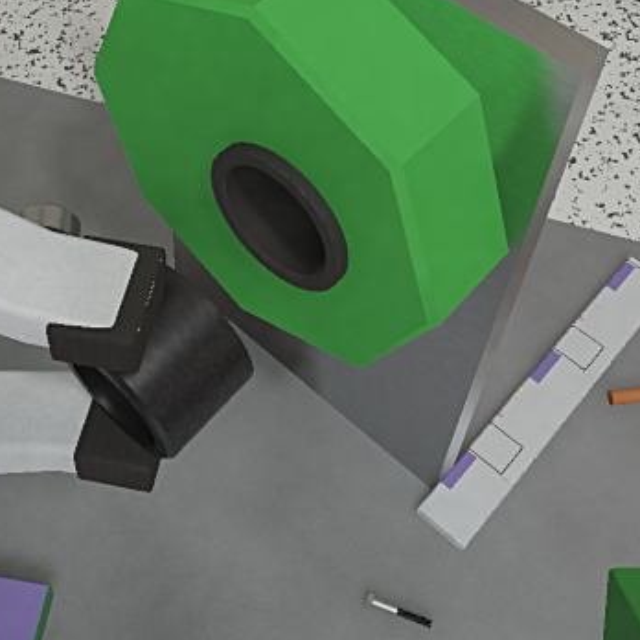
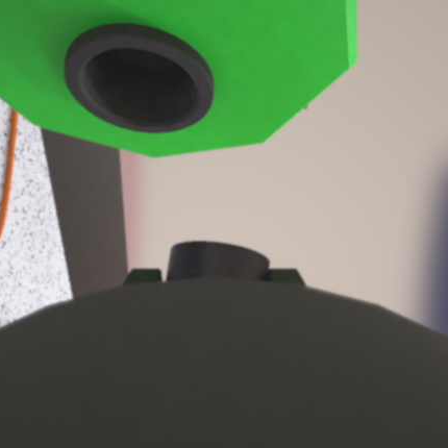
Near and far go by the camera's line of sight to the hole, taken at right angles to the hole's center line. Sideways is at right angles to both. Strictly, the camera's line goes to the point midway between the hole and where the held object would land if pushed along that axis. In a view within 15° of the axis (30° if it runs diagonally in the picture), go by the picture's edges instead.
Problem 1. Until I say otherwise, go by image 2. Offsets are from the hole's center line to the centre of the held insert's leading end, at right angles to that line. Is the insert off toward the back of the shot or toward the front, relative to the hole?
Toward the back
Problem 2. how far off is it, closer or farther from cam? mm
farther, 16 mm
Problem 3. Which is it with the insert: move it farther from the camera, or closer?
Move it closer to the camera, 16 mm.
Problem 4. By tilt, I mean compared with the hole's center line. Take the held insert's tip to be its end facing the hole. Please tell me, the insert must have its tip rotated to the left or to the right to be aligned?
To the left.
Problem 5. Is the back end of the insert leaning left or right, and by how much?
Left, 5°
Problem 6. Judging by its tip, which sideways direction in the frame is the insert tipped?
Right
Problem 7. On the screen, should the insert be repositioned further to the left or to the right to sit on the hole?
It should be repositioned further to the left.
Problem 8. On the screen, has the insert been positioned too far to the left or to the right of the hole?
It has been positioned too far to the right.
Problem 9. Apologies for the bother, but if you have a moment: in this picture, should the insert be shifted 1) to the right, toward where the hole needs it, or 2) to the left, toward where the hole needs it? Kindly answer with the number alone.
2
